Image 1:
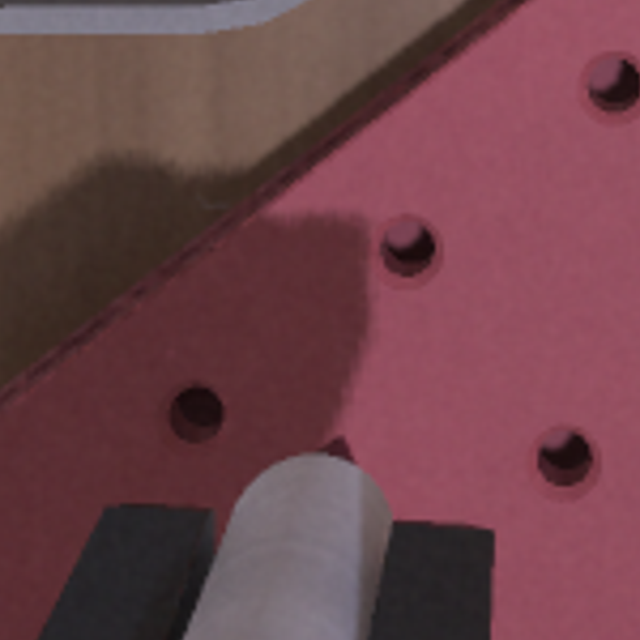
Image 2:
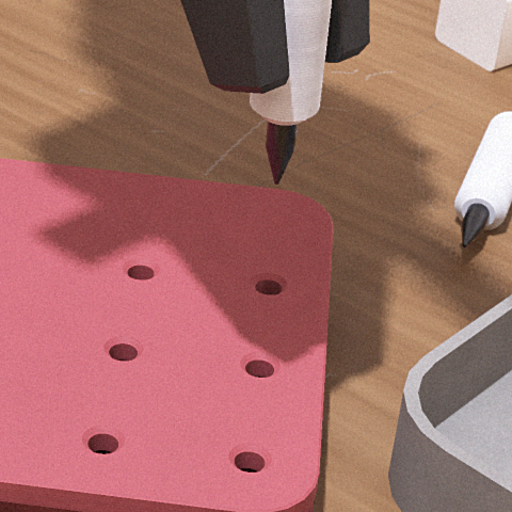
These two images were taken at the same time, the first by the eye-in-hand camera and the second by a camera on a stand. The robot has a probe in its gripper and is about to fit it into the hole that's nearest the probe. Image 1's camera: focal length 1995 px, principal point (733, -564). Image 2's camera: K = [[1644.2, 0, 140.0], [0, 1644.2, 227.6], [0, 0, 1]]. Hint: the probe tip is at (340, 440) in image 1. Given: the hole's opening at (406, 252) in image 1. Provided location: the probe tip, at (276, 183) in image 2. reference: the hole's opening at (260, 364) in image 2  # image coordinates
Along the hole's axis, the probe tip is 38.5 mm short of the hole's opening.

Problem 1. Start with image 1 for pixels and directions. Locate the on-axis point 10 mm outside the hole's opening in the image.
(392, 290)

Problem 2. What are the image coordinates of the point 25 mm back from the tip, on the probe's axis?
(291, 608)

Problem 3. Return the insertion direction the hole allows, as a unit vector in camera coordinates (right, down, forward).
[-0.04, 0.07, 1.00]

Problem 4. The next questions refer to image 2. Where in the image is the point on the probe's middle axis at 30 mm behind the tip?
(292, 26)

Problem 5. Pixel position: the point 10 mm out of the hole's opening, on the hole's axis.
(265, 321)

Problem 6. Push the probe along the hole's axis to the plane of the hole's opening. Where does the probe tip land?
(256, 361)

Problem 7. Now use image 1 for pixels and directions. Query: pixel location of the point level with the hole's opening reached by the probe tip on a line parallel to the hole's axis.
(403, 265)

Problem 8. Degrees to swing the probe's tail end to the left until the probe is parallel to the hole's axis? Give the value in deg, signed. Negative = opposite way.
1

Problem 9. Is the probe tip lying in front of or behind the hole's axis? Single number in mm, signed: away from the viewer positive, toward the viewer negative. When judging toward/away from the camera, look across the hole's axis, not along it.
1.2

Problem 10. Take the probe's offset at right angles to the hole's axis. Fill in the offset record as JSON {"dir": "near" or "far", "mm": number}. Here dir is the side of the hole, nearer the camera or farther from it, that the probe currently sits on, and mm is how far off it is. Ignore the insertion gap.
{"dir": "far", "mm": 1.2}
